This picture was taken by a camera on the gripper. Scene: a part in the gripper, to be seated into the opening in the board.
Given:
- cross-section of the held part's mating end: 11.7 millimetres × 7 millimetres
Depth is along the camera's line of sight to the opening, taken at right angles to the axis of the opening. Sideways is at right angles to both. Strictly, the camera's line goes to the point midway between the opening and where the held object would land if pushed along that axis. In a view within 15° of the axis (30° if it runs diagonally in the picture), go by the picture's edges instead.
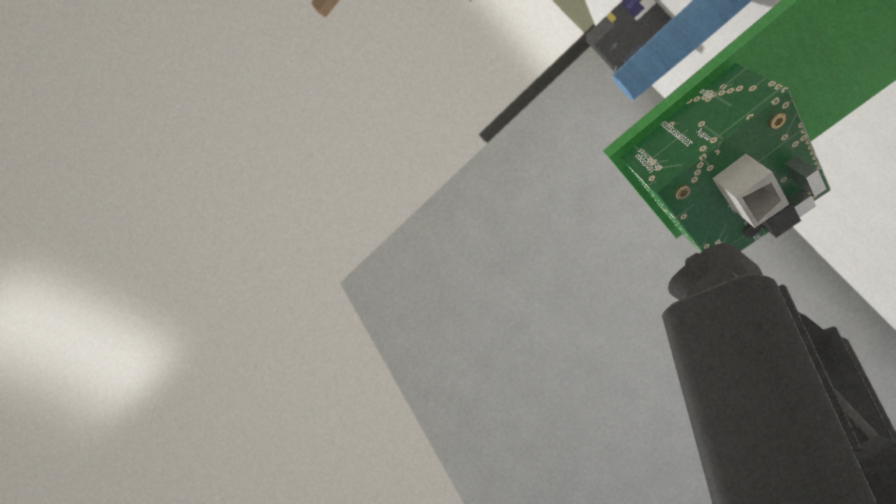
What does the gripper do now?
Roll the part 9 degrees clockwise, as seen from its tail end. Shift the part 21.6 mm toward the top of the picture and 1.3 mm further from the camera. Then slide it straight in.
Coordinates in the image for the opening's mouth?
(763, 201)
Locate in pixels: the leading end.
(695, 258)
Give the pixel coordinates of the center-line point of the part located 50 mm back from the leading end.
(843, 423)
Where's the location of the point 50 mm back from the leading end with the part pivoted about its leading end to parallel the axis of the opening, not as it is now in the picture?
(845, 422)
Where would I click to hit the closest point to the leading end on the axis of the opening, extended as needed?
(767, 204)
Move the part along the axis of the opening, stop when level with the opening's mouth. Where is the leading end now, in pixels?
(691, 255)
